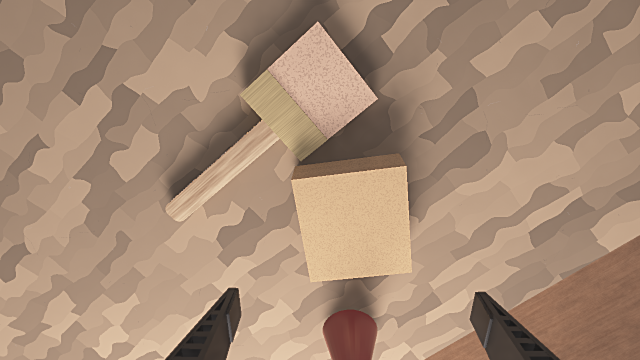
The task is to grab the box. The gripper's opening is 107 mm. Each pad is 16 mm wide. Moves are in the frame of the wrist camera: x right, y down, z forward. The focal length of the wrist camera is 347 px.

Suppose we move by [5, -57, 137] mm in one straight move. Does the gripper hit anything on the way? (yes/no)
yes

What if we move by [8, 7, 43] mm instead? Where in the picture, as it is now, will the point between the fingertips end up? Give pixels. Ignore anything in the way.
[361, 288]

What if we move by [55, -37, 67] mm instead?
[428, 210]

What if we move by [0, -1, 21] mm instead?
[350, 286]

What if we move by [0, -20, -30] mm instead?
[362, 277]

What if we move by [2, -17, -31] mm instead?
[369, 288]

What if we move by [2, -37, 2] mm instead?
[358, 223]

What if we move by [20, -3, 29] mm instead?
[386, 278]
